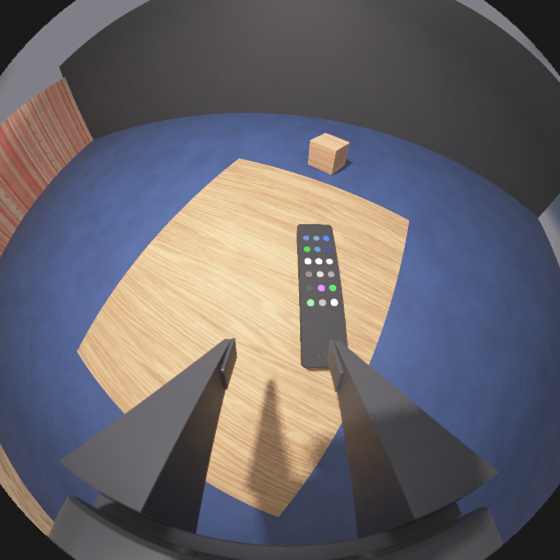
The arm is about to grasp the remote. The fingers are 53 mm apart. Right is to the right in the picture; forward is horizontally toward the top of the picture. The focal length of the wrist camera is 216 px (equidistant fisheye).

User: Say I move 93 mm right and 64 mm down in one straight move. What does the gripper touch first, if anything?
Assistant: Nothing

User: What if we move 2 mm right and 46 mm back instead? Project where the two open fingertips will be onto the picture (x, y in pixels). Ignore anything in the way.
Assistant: (237, 426) and (333, 427)

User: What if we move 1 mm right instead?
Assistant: (238, 347) and (329, 349)

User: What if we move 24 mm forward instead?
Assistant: (238, 309) and (325, 311)

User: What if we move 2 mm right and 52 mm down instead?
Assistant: (252, 357) and (318, 359)

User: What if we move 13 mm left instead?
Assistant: (215, 346) and (306, 350)

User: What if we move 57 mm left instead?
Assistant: (153, 340) and (230, 349)

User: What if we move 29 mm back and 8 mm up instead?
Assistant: (231, 398) and (333, 400)

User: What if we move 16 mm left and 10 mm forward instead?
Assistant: (211, 330) and (300, 333)
